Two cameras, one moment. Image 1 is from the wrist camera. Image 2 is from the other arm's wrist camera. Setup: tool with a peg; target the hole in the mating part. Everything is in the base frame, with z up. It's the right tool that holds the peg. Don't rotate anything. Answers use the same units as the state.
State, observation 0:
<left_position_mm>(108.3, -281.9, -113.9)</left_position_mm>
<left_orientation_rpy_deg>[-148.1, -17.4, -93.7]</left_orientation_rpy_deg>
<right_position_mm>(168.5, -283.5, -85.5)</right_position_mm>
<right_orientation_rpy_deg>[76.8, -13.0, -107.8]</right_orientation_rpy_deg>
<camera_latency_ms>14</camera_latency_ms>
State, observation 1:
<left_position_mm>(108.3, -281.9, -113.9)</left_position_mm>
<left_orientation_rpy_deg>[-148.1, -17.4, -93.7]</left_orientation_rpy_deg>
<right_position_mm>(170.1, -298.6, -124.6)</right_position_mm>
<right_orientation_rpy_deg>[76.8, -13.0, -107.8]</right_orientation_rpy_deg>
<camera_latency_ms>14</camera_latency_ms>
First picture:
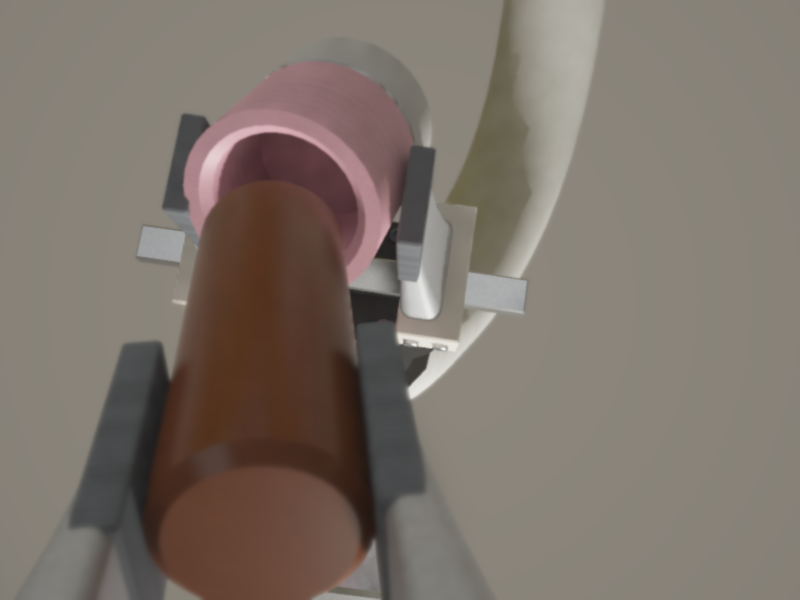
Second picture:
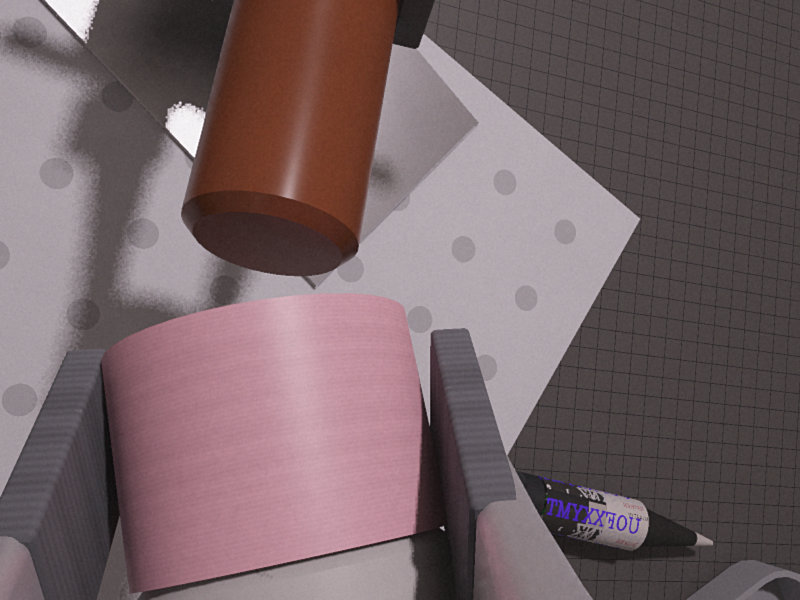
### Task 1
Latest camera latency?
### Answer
14 ms
